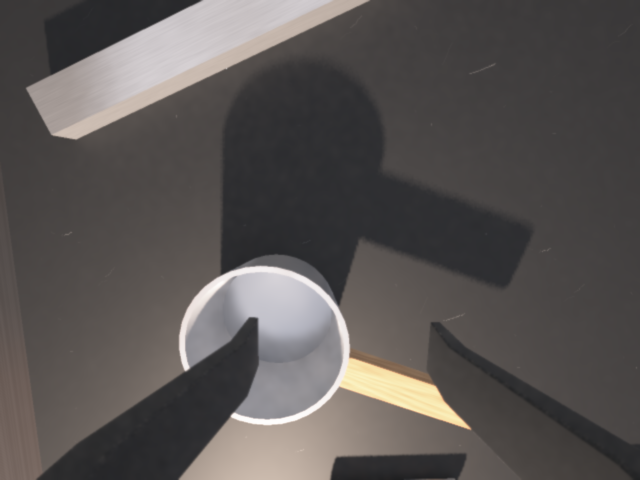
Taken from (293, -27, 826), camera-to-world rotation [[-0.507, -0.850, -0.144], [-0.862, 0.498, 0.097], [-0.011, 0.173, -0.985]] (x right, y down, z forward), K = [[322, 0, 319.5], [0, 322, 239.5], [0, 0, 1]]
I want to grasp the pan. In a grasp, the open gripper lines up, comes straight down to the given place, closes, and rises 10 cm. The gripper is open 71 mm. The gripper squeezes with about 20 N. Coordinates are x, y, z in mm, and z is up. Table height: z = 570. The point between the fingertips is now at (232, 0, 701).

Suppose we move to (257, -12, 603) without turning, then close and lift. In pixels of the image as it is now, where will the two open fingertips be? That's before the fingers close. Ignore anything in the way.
(280, 238) and (381, 240)

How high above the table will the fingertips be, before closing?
33 mm

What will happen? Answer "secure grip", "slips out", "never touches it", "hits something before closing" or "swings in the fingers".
never touches it
